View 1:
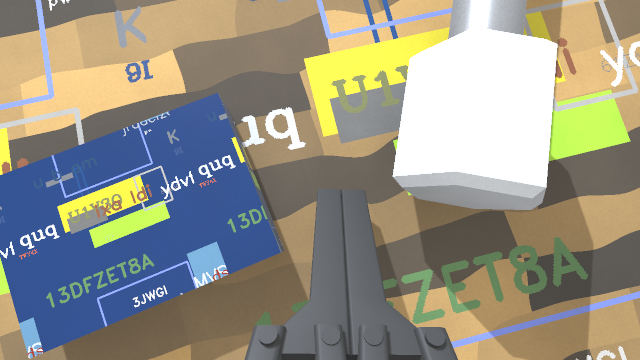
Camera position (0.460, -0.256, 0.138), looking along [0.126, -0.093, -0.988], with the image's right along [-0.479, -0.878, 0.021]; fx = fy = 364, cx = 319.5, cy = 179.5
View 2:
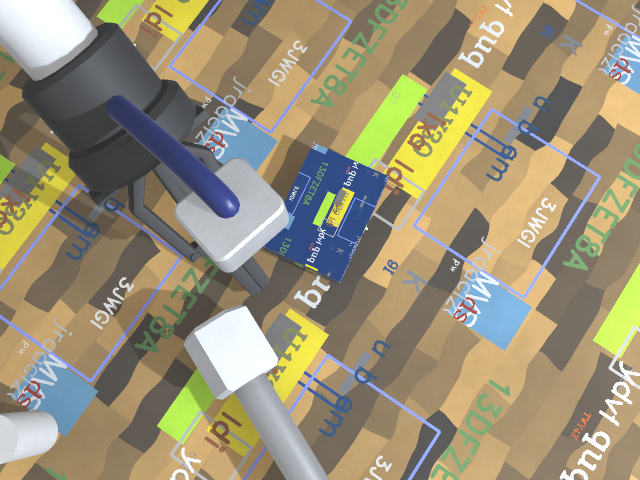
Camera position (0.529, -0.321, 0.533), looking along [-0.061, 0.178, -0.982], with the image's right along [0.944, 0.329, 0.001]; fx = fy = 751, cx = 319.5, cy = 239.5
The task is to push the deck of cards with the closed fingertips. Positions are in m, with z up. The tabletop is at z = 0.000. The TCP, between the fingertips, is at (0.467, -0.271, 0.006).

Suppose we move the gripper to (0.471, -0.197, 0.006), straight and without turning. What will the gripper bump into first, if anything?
The deck of cards

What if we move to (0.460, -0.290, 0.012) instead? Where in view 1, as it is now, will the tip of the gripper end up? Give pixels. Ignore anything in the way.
(397, 190)
